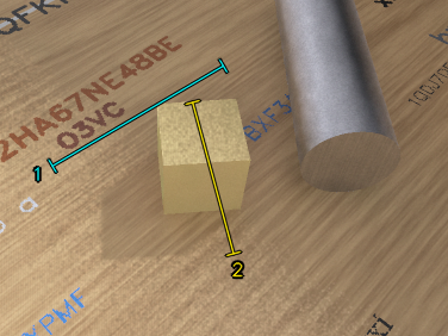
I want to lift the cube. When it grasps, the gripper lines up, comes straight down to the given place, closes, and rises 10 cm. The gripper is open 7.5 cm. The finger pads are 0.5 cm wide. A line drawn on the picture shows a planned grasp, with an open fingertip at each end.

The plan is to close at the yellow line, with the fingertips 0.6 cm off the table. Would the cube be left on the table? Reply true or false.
false
